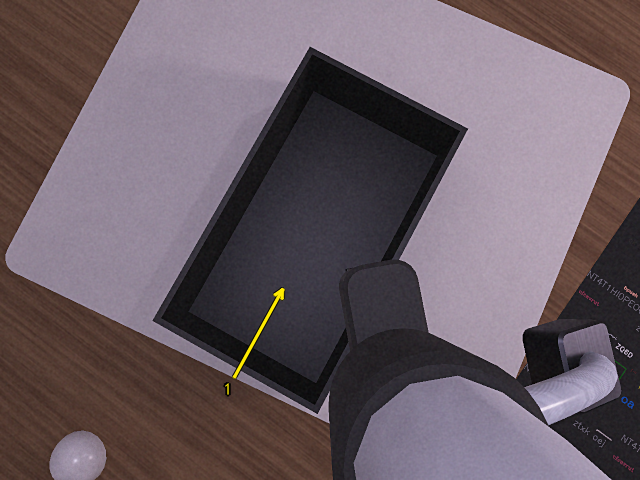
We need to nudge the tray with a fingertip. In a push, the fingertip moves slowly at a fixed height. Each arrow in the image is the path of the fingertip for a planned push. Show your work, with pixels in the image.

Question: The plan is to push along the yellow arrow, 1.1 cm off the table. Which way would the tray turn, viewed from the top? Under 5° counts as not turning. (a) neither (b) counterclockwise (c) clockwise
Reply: Center of mass: [314, 229]
Path: [234, 376] to [282, 289]
The line of the push goes through the center of mass.
That leaves almost no lever to turn it.
Answer: a
